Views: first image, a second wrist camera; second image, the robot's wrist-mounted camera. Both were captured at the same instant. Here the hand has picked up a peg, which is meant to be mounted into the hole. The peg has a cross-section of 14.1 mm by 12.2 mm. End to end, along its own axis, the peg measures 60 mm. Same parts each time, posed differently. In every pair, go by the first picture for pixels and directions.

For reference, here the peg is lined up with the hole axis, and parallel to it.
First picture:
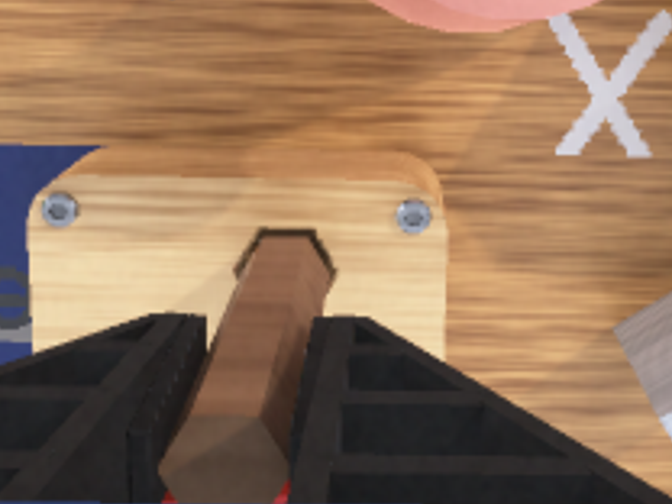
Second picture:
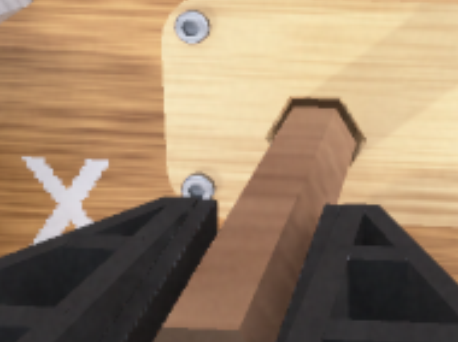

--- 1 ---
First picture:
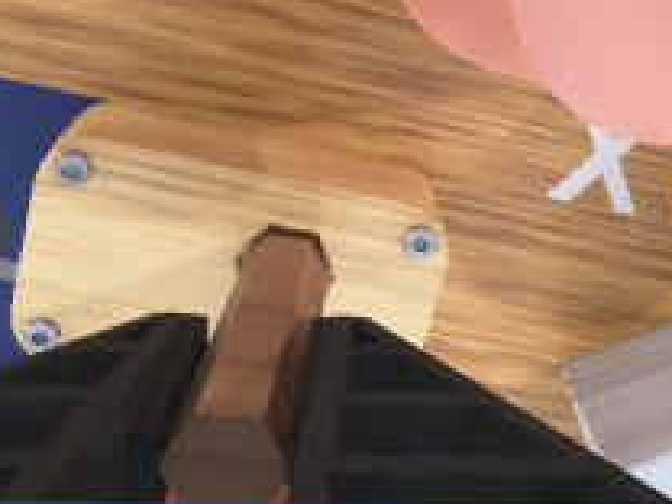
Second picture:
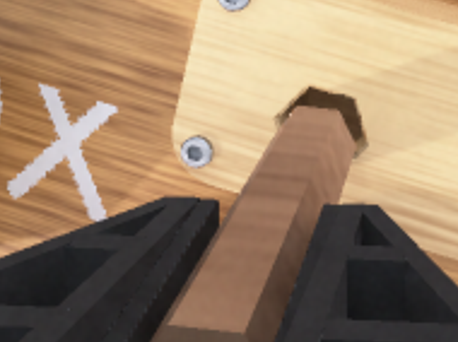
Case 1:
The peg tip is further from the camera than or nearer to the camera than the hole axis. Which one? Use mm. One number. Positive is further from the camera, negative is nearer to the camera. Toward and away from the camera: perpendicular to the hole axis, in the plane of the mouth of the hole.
-0.8
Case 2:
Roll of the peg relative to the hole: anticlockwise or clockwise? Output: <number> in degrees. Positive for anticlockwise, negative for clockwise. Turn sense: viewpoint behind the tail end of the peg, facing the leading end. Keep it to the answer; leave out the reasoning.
8
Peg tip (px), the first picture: x=285, y=274
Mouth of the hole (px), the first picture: x=284, y=269
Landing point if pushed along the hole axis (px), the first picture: x=285, y=265
